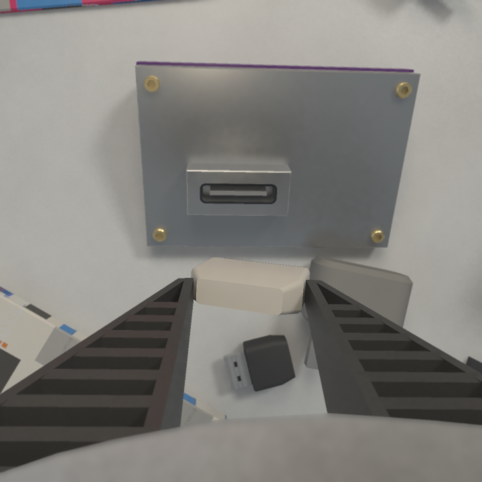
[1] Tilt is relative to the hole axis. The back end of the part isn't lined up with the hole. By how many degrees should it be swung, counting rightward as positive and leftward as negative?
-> +15°

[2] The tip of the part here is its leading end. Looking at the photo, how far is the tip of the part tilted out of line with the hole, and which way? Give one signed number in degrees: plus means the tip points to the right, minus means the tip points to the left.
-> 15°

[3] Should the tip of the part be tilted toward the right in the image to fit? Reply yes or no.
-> no

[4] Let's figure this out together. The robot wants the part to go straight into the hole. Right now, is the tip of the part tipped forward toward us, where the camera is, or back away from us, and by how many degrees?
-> Back away from us, 20 degrees.

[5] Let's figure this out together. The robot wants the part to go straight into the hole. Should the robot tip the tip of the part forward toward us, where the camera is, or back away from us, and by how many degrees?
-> Forward toward us, 20 degrees.

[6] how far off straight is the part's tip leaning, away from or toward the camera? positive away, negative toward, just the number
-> +20°

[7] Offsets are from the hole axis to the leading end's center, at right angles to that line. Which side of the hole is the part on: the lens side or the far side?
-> the far side

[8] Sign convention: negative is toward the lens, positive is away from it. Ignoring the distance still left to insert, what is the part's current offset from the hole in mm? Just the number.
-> 11.2

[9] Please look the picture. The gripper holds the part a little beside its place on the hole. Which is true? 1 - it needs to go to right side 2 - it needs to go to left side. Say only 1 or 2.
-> 2
